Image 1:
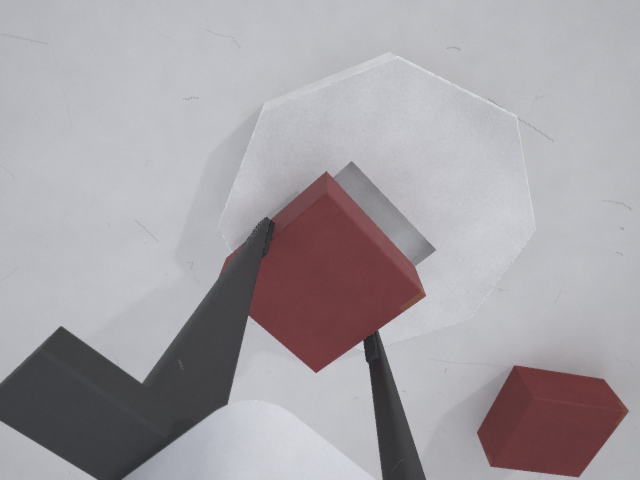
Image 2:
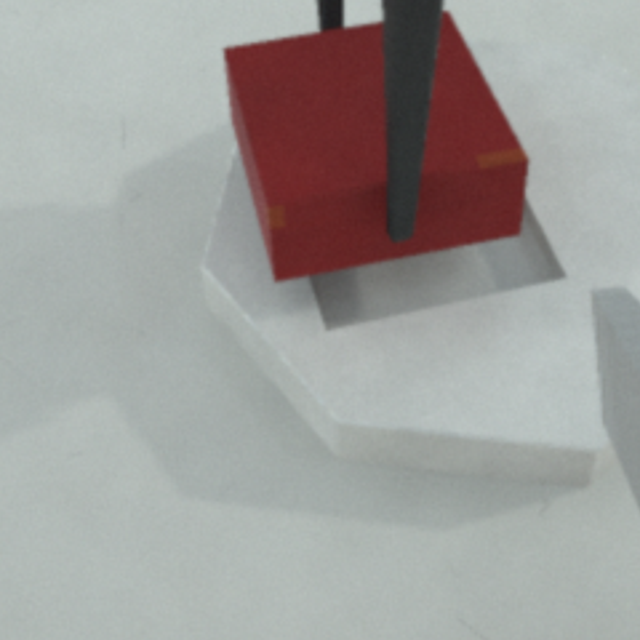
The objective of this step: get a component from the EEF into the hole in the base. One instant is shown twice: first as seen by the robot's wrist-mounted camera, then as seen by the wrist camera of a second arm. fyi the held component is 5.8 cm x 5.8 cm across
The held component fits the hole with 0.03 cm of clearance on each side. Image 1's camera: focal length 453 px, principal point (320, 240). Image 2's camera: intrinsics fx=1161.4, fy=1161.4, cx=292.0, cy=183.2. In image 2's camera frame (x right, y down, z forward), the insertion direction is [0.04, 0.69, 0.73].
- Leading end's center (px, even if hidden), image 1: (321, 261)
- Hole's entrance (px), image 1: (346, 249)
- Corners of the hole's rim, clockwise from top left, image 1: (253, 248), (351, 160), (436, 250), (341, 322)
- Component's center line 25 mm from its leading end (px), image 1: (321, 292)
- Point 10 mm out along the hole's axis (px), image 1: (347, 260)
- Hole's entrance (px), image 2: (410, 213)
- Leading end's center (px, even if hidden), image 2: (367, 176)
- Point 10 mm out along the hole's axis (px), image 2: (411, 185)
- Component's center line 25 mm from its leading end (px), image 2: (366, 98)
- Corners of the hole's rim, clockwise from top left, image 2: (270, 155), (482, 113), (567, 277), (325, 330)
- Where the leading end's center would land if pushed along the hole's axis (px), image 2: (367, 200)
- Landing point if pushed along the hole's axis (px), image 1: (320, 251)
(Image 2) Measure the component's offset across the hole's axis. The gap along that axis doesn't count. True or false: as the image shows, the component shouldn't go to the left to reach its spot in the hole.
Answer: True
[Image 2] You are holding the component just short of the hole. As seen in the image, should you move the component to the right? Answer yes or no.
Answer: Yes
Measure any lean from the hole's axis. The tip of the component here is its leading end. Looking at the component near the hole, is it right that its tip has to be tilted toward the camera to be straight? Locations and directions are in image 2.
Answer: No
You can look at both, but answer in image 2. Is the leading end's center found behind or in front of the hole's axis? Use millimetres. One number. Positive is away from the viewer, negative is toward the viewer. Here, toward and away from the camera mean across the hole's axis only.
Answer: 4
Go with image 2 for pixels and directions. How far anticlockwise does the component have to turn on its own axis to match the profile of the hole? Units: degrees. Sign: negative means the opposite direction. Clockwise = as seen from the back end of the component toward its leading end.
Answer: 1
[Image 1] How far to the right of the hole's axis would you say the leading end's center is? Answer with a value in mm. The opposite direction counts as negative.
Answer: -12
